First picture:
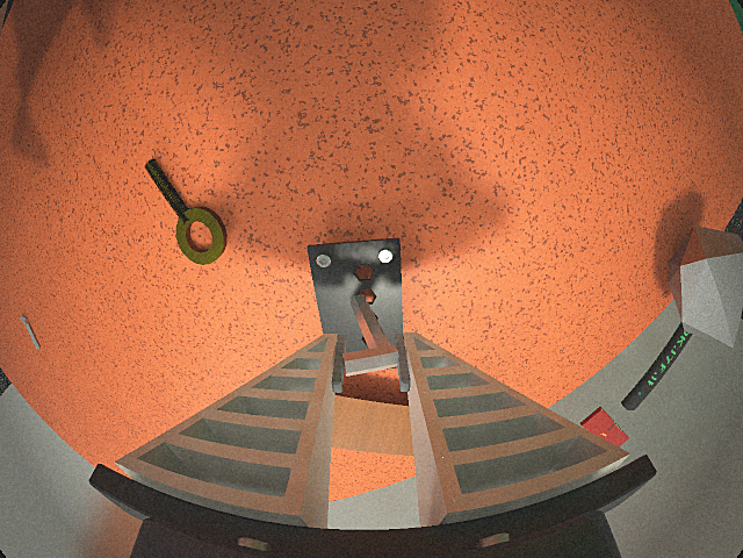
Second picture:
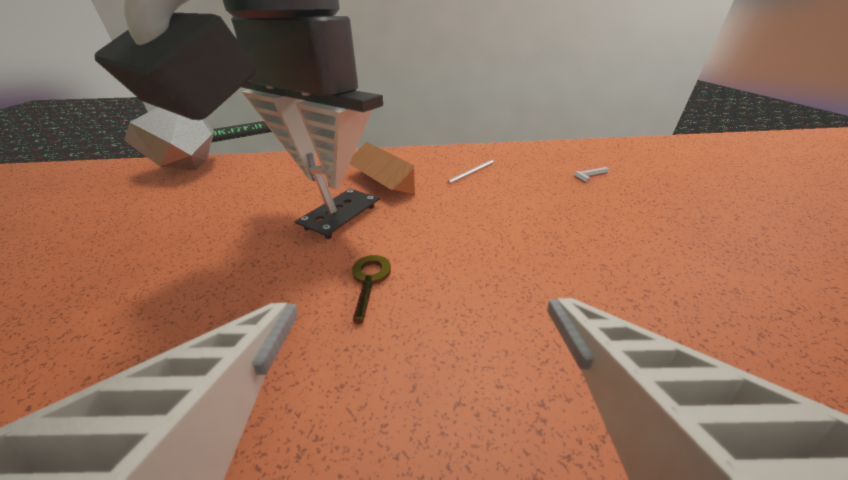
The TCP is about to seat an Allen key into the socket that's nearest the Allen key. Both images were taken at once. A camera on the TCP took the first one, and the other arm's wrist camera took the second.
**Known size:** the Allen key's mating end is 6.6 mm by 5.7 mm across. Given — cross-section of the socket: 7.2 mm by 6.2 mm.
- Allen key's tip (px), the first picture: (358, 301)
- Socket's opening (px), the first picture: (366, 297)
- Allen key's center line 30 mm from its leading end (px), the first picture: (381, 350)
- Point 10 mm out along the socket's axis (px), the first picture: (366, 311)
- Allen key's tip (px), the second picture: (332, 212)
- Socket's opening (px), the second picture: (329, 212)
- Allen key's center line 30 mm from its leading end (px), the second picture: (318, 174)
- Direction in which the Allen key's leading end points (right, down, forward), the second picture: [0.22, 0.86, 0.47]
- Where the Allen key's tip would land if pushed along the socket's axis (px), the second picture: (333, 213)
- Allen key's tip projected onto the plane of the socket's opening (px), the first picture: (358, 299)
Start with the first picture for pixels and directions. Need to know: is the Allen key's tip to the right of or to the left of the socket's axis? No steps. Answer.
Left
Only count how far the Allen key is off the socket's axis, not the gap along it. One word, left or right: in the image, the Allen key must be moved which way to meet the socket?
right
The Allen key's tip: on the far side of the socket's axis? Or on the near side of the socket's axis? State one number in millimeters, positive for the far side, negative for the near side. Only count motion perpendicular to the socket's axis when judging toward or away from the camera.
1
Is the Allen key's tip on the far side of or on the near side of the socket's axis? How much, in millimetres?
Far side, 1 mm
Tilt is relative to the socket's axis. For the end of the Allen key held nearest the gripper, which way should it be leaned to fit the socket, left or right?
left
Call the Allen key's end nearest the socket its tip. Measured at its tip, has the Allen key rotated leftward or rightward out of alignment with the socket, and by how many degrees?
Leftward, 14°
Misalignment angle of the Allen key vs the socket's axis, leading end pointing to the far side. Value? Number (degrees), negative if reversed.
1
